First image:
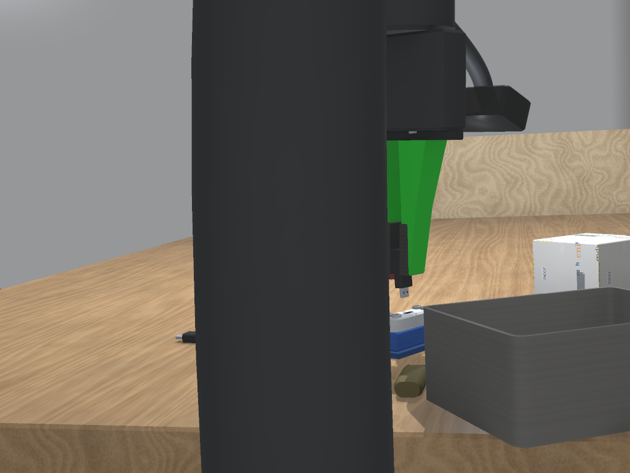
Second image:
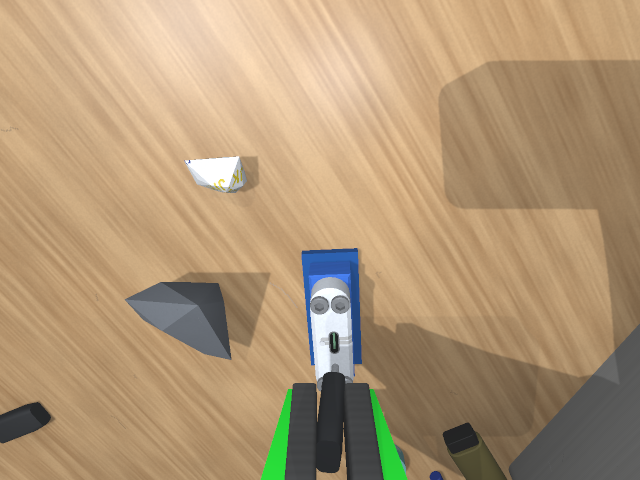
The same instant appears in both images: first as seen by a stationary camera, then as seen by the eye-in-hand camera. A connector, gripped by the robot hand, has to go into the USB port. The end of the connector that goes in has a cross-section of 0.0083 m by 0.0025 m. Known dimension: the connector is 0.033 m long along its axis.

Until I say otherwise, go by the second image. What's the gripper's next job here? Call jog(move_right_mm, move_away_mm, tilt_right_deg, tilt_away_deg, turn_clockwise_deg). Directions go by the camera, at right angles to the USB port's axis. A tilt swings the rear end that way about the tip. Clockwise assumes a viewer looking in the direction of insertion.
jog(-0.5, -4.1, 3, 0, -4)
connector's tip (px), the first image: (404, 297)
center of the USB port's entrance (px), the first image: (408, 312)
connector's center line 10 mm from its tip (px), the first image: (403, 282)
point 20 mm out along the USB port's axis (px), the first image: (407, 284)
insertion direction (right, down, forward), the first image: [0.05, 0.99, 0.09]
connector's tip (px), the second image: (335, 373)
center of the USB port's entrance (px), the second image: (334, 342)
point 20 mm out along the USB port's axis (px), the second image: (333, 380)
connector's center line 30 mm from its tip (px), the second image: (328, 446)
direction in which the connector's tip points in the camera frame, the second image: [0.09, -0.37, 0.93]
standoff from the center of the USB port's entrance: 11 mm
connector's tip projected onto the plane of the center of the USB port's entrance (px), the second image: (335, 352)
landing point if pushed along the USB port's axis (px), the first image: (405, 313)

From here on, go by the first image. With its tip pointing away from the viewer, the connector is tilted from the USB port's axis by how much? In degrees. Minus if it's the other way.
-2
